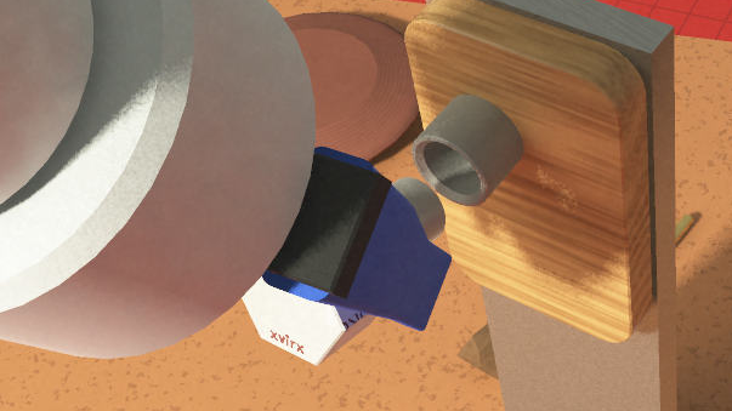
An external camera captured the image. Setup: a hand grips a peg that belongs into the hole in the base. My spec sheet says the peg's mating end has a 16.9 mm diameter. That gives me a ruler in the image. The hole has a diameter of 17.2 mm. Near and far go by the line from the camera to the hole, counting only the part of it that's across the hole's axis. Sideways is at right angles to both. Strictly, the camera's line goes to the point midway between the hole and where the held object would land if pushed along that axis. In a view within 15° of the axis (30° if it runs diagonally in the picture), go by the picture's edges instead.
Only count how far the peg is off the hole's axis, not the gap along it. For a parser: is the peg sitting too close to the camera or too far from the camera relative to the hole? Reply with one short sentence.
It is too far from the camera.

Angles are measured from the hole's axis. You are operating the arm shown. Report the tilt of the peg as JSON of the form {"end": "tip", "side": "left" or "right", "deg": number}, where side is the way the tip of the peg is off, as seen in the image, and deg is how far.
{"end": "tip", "side": "right", "deg": 9}

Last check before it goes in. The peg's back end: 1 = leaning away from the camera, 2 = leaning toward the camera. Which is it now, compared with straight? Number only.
2

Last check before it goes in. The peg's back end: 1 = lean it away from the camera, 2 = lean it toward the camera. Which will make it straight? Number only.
1

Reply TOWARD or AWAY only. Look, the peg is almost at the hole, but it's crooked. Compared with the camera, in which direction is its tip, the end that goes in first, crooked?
AWAY
